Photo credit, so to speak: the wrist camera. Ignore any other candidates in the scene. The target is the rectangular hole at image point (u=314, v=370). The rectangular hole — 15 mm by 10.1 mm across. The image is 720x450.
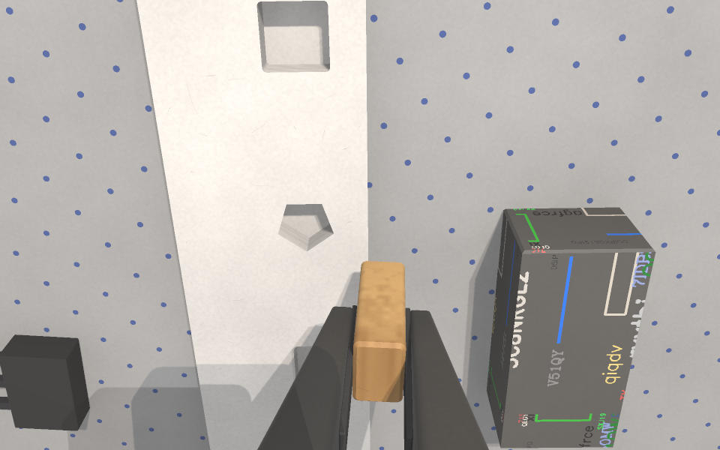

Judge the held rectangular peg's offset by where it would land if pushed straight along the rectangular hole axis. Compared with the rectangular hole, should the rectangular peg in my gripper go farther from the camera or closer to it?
It should go farther from the camera.

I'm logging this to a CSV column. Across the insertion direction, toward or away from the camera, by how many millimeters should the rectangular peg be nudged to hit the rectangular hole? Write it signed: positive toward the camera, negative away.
-31.8

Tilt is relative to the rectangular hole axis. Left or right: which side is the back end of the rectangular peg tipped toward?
Left

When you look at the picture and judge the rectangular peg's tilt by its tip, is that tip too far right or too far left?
The tip is too far right.

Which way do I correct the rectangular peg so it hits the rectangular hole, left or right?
left

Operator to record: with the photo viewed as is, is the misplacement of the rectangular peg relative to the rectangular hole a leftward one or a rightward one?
Rightward

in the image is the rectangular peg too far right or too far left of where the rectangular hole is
too far right
